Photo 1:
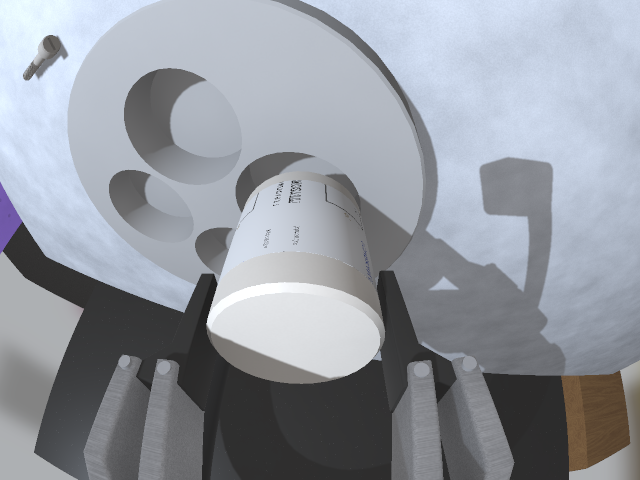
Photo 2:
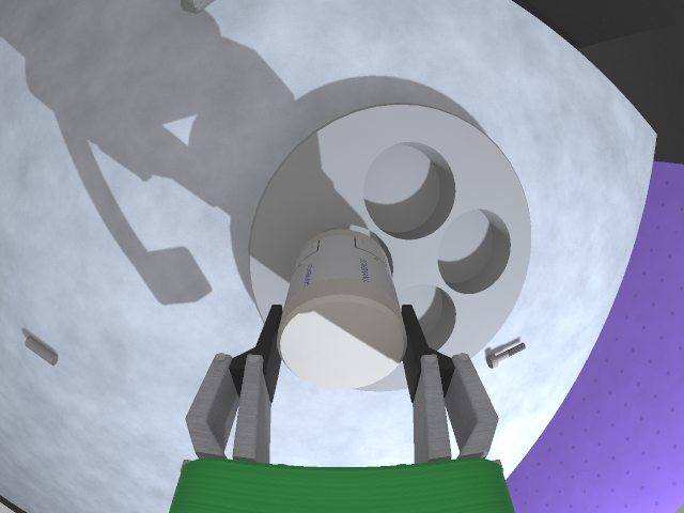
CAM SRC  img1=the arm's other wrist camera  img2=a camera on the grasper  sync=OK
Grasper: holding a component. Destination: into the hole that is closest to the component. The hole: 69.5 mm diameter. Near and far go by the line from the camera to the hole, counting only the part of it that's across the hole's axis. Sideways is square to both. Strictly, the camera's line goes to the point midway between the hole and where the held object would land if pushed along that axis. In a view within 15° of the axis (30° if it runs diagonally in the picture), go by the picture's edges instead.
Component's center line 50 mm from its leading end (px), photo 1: (297, 294)
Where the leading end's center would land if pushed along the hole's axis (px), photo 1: (304, 212)
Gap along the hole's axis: 8.6 mm
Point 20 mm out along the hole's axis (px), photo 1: (289, 233)
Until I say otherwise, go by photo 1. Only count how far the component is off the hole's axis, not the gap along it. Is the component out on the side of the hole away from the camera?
Yes
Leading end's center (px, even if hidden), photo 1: (301, 223)
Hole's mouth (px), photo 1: (296, 205)
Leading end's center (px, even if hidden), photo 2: (341, 271)
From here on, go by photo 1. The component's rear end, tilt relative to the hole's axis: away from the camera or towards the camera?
Towards
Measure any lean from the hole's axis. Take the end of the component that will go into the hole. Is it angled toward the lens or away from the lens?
Away from the lens
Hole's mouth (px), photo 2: (345, 273)
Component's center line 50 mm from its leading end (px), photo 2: (341, 317)
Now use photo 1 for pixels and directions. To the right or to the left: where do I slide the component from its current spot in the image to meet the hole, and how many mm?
To the left, 5.1 mm
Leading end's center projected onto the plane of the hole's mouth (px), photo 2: (340, 267)
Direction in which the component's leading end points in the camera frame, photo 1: [-0.01, -0.61, 0.79]
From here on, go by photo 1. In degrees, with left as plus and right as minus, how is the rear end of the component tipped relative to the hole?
-5°
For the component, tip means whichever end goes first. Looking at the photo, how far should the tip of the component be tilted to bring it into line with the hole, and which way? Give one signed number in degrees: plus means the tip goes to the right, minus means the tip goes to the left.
5°
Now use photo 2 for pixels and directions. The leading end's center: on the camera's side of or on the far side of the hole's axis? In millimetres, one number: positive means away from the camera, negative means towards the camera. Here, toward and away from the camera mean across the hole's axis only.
-6.0
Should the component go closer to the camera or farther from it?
Farther
